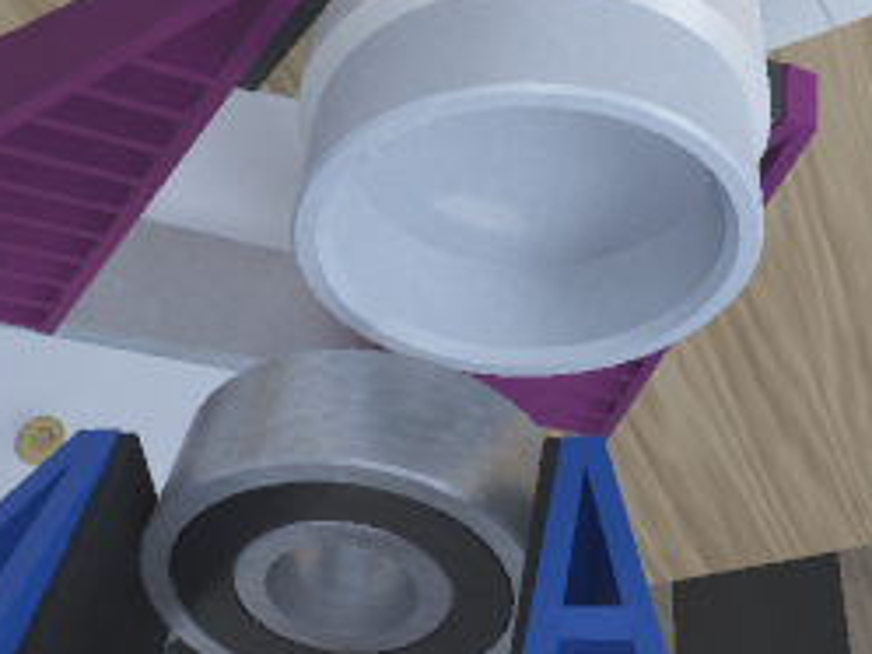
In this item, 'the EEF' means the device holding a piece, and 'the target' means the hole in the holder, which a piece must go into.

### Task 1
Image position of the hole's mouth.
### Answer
[531, 248]

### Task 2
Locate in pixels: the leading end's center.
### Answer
[373, 477]

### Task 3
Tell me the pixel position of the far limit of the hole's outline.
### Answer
[514, 359]

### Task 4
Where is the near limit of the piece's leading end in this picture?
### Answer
[385, 351]

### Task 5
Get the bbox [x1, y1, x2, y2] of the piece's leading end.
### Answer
[185, 348, 559, 589]

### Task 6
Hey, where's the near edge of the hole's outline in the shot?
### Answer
[552, 116]

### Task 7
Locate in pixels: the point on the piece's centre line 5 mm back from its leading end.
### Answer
[355, 545]

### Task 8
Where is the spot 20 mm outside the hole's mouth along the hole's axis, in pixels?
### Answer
[513, 547]

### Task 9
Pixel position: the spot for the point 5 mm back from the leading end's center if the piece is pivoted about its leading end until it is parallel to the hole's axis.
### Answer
[362, 550]

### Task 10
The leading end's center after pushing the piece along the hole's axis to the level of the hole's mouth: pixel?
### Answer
[388, 381]

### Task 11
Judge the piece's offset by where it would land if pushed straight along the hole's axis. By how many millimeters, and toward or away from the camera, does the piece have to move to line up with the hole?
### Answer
17 mm toward the camera.

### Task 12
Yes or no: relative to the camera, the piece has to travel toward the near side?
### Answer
Yes

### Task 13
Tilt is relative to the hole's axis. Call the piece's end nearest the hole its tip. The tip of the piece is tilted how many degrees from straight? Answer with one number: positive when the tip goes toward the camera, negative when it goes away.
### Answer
-7°

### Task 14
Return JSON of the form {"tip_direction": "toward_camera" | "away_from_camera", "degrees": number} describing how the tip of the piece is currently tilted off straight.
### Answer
{"tip_direction": "away_from_camera", "degrees": 7}

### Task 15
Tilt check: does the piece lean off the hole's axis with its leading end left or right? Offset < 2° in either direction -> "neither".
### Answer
Right

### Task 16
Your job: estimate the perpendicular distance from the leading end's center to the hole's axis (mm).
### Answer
20 mm
